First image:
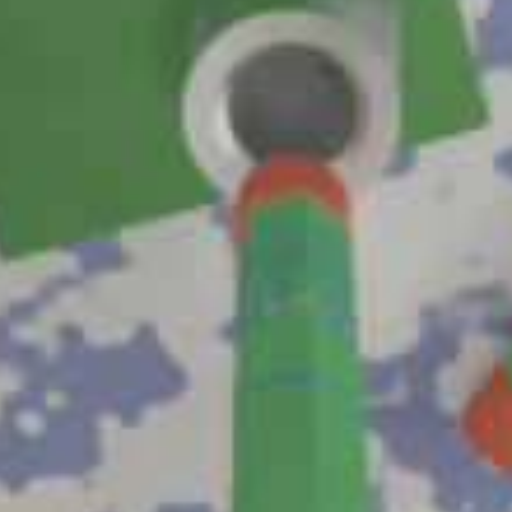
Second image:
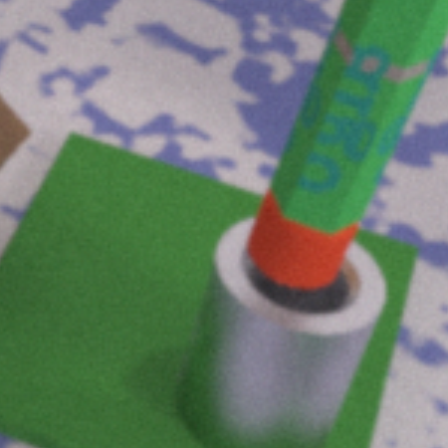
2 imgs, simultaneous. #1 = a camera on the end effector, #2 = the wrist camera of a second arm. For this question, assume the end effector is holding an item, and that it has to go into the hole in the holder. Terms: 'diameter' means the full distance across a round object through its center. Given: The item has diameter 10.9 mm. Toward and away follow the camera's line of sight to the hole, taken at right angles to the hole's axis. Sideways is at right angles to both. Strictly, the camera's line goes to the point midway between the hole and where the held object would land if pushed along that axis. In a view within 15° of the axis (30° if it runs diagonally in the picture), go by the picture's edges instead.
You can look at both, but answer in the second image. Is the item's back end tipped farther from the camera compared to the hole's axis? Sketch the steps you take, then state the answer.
Leading end at (289,261)
30 mm back along its center line: (375,62)
If it were straight, that would be at (358,63)
The difference has a component of 6.9 px farther from the camera
At about 5.2 px/mm, that's 6.9 / 5.2 = 1.3 mm
Its back end leans asin(1.3 / 30) = 2° that way, so its leading end points closer to the camera
Answer: yes
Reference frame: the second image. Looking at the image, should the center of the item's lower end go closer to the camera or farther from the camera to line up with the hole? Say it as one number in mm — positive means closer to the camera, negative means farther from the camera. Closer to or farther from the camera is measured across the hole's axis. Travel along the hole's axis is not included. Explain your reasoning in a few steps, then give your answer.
The second image: leading end at (289,261), hole at (300,272)
The first image: leading end at (292,206), hole at (292,117)
Let g be the gap along the axis, d the offset away from the second image's camera, and s the offset to the right in the second image
s ≈ -1.6 mm
In the second image it looks 0.8 mm out along the axis: 0.75 g + 0.66 d = 0.8
In the first image it looks 8.0 mm out along the axis: 0.4 g - 0.85 d - 0.33 s = 8.0
Solving: g = 6.2 mm, d = -5.9 mm
Answer: -5.9
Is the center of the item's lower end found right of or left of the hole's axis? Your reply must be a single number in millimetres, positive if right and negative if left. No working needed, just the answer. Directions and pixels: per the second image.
-1.6
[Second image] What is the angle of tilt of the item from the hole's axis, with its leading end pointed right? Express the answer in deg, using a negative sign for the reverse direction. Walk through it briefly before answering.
Leading end at (289,261)
30 mm back along its center line: (375,62)
If it were straight, that would be at (358,63)
The difference has a component of 15.6 px right
At about 9.85 px/mm, that's 15.6 / 9.85 = 1.6 mm
Its back end leans asin(1.6 / 30) = 3° that way, so its leading end points left
Answer: -3
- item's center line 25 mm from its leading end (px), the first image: (295,318)
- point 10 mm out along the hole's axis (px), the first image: (289,162)
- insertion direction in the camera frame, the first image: [-0.01, -0.62, 0.78]
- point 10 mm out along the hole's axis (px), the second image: (321,213)
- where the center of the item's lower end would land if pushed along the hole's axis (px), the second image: (276,297)
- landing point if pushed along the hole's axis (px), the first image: (294,177)
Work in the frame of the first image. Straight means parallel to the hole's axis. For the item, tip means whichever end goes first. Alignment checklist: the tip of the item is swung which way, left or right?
left
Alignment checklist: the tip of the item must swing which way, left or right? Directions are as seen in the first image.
right
